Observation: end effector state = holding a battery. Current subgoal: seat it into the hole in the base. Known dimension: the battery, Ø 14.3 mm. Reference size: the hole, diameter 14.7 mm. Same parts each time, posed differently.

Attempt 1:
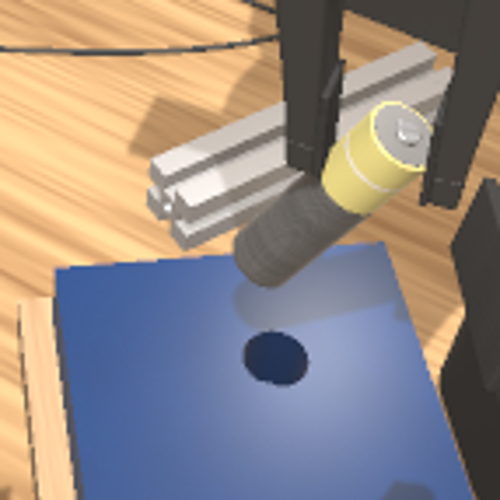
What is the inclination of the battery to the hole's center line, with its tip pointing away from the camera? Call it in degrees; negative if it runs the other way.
2
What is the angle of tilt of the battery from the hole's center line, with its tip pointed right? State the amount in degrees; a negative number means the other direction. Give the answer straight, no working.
-24
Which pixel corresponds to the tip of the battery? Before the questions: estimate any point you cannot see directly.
[261, 257]
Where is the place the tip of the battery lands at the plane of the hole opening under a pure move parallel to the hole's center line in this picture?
[243, 340]

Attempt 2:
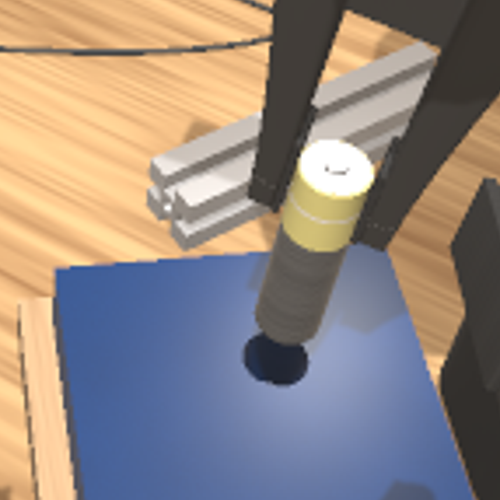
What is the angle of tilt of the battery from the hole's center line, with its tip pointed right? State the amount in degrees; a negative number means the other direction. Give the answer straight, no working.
-2
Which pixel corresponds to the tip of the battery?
[286, 317]
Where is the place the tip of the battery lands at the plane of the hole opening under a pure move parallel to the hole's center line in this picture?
[277, 352]

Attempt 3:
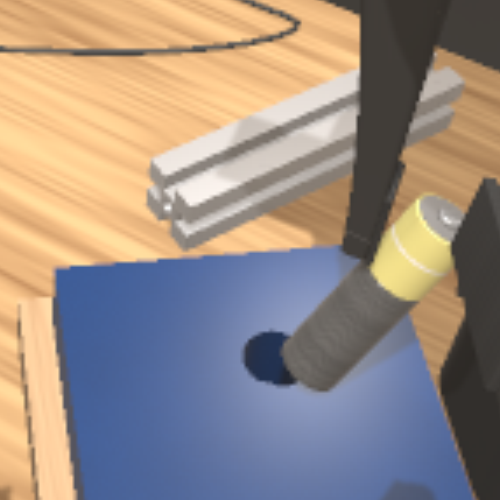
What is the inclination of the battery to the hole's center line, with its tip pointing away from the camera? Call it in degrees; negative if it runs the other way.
-14
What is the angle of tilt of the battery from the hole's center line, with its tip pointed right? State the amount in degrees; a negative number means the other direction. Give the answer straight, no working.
-21
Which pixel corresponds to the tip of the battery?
[308, 364]
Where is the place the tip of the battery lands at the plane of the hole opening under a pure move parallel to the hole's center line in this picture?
[306, 371]

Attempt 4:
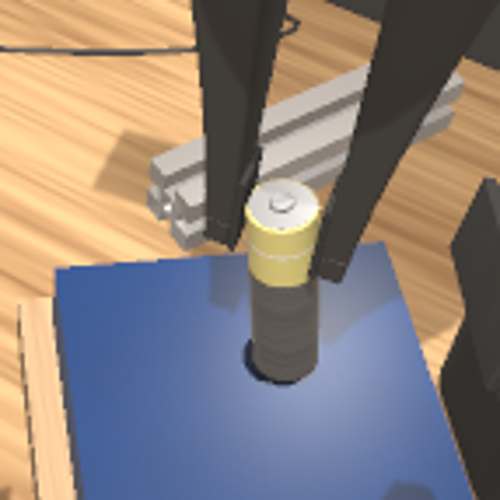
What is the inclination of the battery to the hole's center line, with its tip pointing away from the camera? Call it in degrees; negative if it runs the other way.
0
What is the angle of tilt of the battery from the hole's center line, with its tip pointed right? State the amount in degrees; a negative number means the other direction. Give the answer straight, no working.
9
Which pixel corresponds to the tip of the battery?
[286, 355]
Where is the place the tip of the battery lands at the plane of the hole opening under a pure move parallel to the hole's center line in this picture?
[284, 361]

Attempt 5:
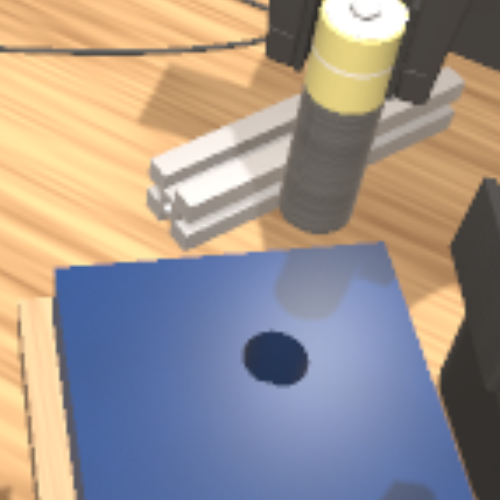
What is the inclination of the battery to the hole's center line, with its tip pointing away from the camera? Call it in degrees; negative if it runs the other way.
0
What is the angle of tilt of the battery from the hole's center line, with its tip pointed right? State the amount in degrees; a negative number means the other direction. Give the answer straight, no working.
0
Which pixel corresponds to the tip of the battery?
[314, 206]
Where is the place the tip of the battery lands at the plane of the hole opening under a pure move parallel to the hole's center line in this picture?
[275, 358]

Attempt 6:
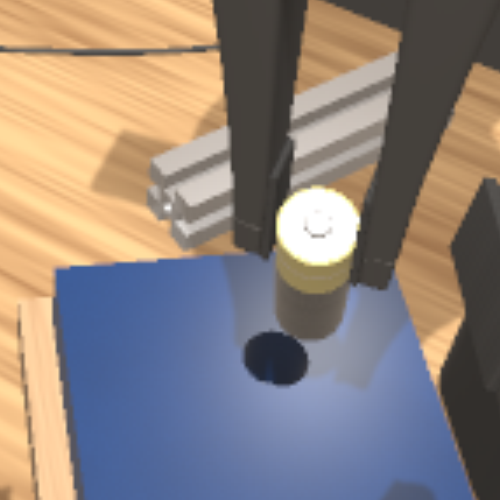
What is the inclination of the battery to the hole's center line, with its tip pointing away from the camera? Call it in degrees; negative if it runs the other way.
20
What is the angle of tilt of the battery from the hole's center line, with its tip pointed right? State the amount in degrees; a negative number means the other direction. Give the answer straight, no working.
3
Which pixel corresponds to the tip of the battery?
[309, 308]
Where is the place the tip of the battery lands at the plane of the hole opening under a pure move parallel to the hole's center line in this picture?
[291, 373]

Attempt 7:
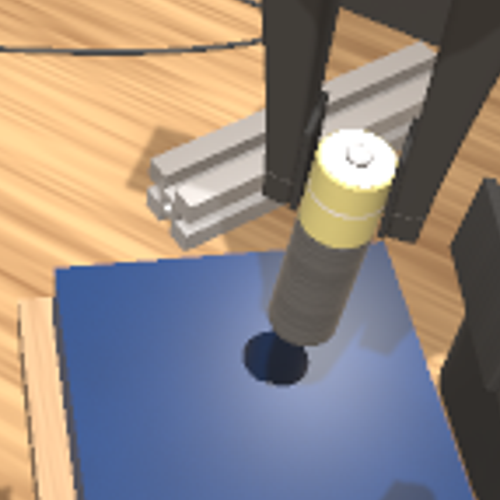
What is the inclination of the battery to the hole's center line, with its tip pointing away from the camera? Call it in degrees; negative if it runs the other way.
0
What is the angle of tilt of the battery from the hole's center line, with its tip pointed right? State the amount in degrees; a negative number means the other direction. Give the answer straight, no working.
-2
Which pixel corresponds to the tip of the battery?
[302, 317]
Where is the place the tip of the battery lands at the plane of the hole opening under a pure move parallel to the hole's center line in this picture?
[282, 389]

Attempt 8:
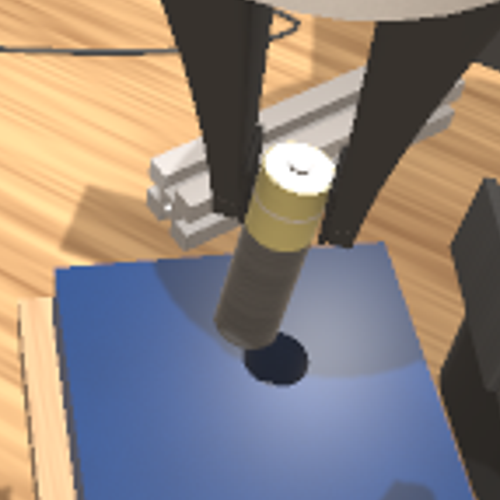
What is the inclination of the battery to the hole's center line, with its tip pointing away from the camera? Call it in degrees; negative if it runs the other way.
-4
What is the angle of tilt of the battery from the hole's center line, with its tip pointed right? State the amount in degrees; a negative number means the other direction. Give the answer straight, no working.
-4
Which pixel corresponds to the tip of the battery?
[245, 323]
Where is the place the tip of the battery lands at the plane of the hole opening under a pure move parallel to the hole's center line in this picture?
[241, 344]
